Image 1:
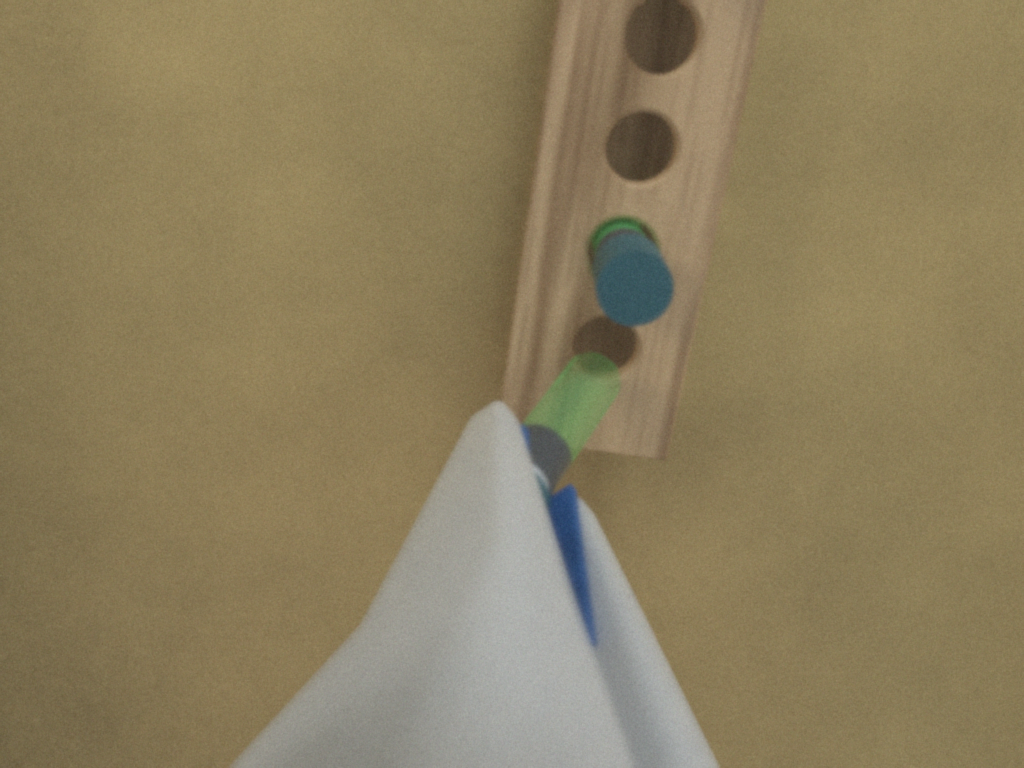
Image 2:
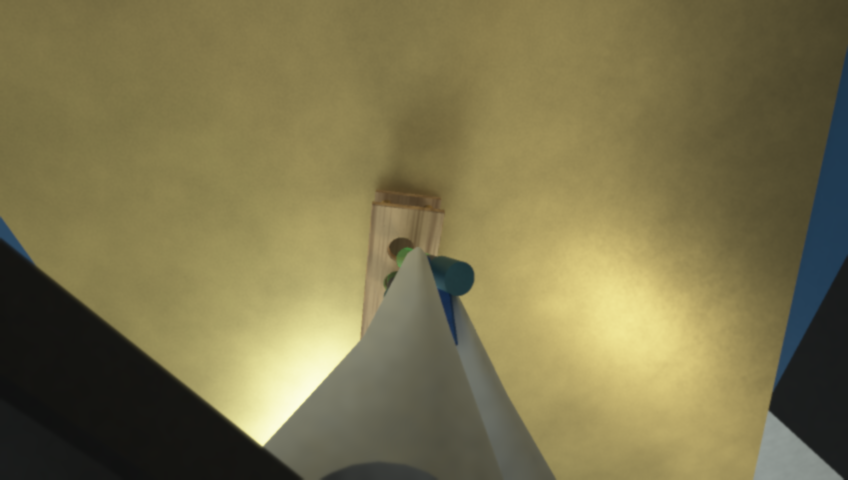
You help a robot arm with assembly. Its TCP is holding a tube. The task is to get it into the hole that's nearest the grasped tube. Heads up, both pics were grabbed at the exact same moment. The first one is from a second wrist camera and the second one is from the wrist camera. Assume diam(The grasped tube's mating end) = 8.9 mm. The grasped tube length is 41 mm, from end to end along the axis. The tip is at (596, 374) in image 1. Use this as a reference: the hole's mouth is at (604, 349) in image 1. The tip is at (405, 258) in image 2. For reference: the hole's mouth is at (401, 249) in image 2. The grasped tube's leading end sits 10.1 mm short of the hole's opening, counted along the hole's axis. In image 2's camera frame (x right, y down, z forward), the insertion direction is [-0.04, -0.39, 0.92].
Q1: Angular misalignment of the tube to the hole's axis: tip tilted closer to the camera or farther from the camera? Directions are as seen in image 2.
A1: farther
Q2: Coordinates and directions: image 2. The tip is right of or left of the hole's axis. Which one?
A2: right
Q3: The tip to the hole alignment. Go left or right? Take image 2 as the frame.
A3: left
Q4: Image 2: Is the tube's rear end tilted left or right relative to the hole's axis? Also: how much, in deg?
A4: right, 23 degrees
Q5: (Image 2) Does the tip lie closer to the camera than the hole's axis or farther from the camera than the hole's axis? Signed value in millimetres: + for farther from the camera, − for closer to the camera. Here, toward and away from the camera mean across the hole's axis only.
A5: -1.0
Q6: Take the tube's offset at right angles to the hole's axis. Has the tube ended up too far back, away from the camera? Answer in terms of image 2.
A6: No
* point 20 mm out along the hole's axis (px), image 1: (612, 391)
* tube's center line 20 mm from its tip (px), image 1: (543, 449)
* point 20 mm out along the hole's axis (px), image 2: (400, 271)
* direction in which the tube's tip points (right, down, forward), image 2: [-0.44, -0.11, 0.89]
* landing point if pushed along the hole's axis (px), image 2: (405, 247)
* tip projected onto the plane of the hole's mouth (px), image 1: (593, 354)
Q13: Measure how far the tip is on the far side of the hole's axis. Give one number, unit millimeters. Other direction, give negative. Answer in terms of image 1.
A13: 0.5
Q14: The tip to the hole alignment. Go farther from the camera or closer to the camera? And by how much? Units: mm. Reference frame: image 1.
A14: closer, 0.5 mm
